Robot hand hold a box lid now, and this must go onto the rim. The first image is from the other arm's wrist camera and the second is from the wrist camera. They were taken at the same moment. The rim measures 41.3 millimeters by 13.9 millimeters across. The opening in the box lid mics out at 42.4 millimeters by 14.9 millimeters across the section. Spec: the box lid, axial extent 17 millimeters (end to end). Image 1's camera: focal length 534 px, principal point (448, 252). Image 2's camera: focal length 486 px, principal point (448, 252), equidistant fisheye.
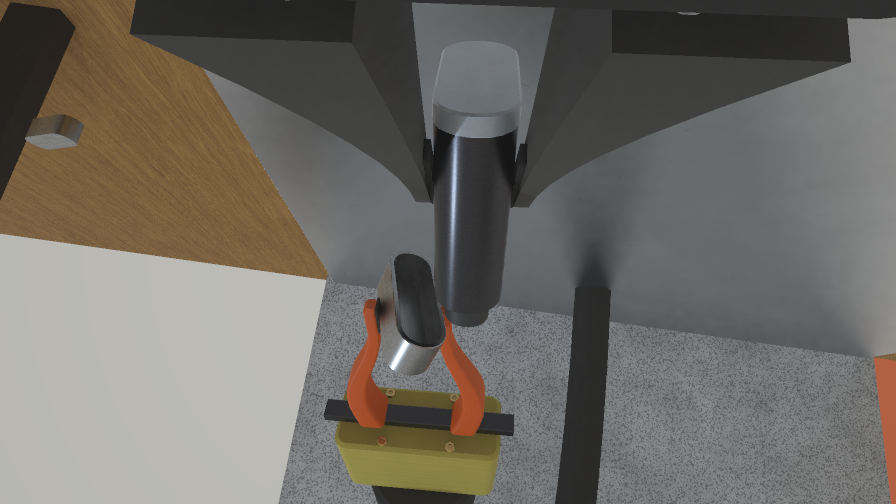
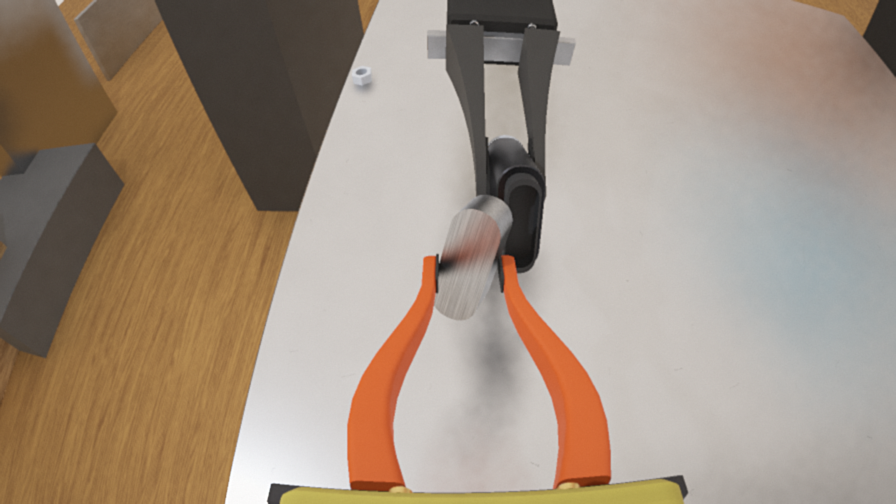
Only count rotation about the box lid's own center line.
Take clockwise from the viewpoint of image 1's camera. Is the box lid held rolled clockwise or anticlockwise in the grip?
Anticlockwise
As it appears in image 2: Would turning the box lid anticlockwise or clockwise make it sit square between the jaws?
Anticlockwise
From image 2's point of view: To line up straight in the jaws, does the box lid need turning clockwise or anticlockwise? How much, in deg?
15 degrees anticlockwise
